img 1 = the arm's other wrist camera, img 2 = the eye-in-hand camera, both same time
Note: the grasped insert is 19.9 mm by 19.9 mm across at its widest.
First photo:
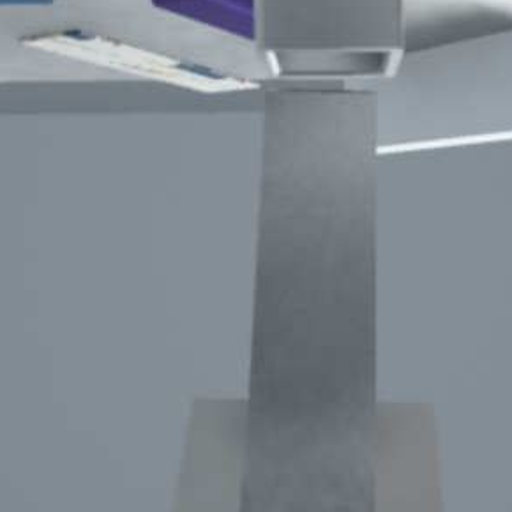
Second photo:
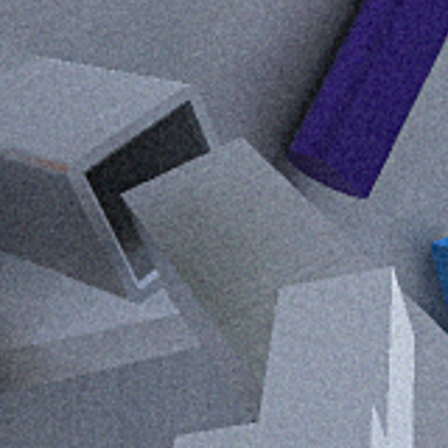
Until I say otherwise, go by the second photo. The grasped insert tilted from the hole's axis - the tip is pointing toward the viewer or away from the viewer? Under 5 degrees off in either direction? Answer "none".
away

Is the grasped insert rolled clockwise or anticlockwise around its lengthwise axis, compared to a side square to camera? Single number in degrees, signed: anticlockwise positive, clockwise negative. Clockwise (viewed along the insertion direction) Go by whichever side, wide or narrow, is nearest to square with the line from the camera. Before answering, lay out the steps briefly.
Across its tip, its midline runs from (150, 241) to (252, 191)
Square to the camera, that would run from (158, 252) to (246, 180)
So it's rolled about 15° clockwise
Answer: -15

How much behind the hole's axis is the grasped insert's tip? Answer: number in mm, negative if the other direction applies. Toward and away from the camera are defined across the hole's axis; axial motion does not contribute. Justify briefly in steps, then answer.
The second photo: tip at (202, 216), hole at (164, 195)
The first photo: tip at (322, 114), hole at (329, 64)
Let g be the gap along the axis, d the offset away from the second photo's camera, and s the offset downward in the second photo
s ≈ 1.5 mm
In the second photo it looks 6.4 mm out along the axis: 0.61 g + 0.79 d - 0.01 s = 6.4
In the first photo it looks 9.3 mm out along the axis: 0.98 g + 0.14 d - 0.14 s = 9.3
Solving: g = 9.6 mm, d = 0.7 mm
Answer: 0.7

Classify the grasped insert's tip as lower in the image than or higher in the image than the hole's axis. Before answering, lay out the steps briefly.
Tip at (202, 216), hole at (164, 195)
Gap along the axis ≈ 9.6 mm
Pushed straight in, it lands at (164, 205)
Its miss has a component of 9.5 px toward the bottom of the picture
Scale that way ≈ 6.3 px/mm
Offset = 9.5 / 6.3 = 1.5 mm
Answer: lower
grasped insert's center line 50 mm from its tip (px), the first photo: (314, 372)
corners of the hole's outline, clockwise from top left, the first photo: (272, 53), (386, 52), (380, 74), (279, 75)
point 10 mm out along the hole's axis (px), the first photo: (330, 116)
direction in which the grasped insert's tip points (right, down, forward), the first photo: [0.02, -0.93, 0.36]
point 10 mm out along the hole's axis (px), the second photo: (203, 206)
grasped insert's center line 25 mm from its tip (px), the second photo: (262, 288)
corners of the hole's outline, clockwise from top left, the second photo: (87, 175), (187, 106), (231, 213), (141, 283)
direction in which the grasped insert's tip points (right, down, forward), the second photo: [-0.47, -0.47, 0.75]
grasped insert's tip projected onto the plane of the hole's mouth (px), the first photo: (321, 63)
